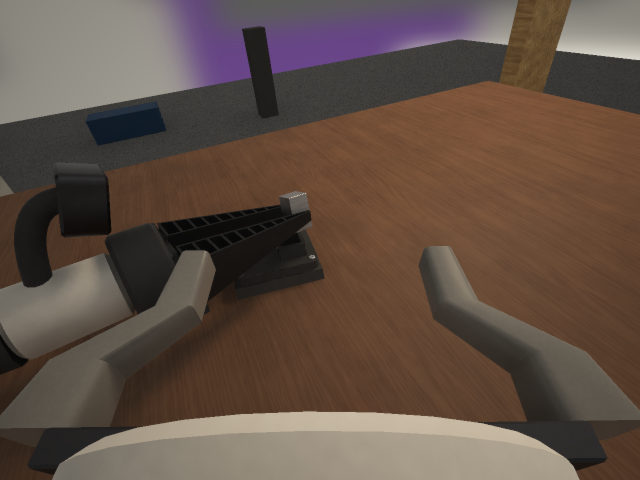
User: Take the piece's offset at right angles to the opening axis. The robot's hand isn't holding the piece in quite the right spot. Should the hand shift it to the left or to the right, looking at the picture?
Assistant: It should shift it to the left.
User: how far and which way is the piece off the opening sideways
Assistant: 10.2 mm right
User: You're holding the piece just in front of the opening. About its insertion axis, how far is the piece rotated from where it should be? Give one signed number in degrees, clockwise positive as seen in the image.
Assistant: -23.7°
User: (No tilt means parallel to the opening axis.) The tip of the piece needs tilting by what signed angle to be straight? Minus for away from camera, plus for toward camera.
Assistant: -9.6°
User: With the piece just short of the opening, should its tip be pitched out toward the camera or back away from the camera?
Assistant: Back away from the camera
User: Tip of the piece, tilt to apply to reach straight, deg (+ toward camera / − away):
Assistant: -9.6°
